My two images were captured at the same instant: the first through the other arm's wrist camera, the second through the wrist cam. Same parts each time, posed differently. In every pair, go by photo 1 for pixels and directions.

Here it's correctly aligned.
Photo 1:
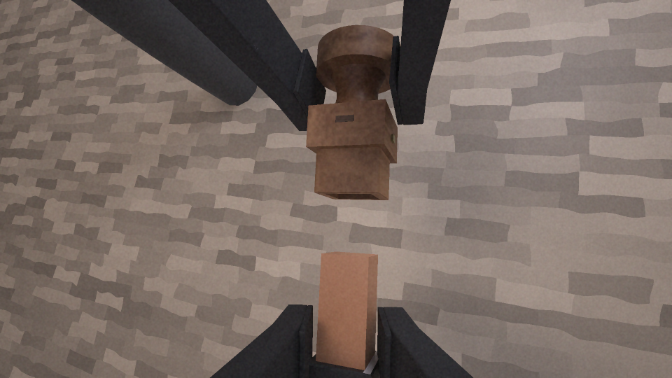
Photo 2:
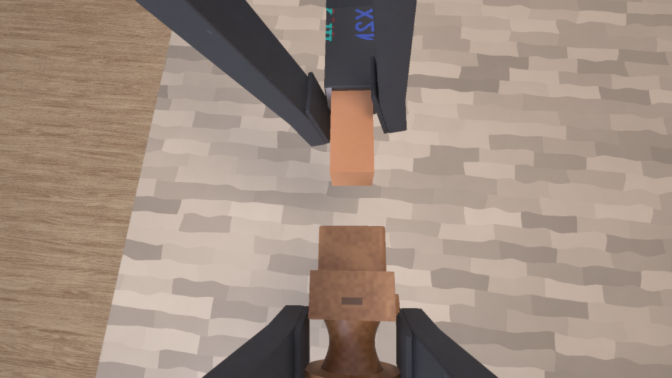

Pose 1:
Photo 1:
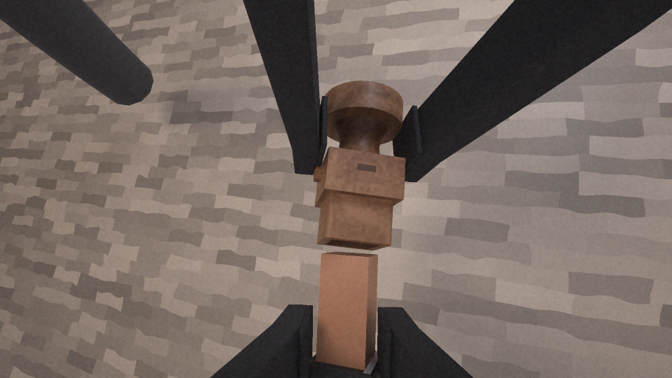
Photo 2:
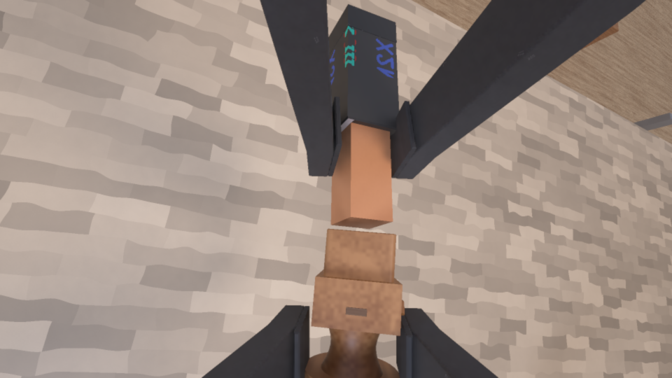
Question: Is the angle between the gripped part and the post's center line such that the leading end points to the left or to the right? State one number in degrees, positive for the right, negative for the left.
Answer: -2.3
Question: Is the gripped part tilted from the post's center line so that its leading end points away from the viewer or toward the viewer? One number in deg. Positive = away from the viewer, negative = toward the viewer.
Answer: -8.7
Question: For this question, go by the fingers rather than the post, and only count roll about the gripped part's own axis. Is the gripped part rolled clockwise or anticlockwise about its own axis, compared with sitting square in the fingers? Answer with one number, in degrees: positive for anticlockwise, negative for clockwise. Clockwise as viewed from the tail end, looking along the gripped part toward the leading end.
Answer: 0.3
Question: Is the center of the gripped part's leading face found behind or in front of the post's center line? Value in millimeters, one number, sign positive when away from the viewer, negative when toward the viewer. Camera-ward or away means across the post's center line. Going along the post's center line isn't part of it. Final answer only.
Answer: -0.1
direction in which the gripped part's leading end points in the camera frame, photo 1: [-0.10, 0.96, -0.27]
